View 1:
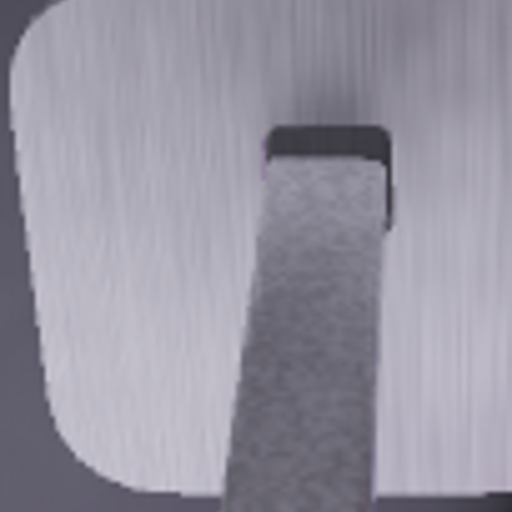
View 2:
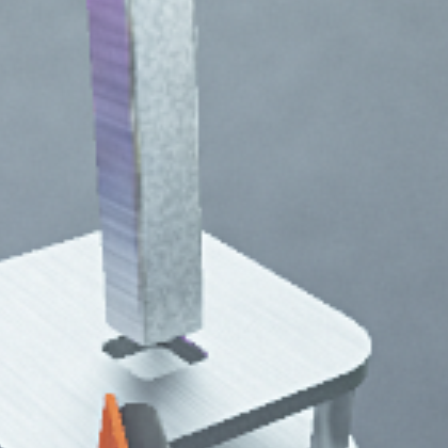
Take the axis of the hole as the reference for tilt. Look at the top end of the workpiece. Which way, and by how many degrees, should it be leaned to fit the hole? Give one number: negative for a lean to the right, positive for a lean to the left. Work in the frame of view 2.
-4°
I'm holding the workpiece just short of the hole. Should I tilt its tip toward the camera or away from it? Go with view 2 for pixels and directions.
Away from the camera.
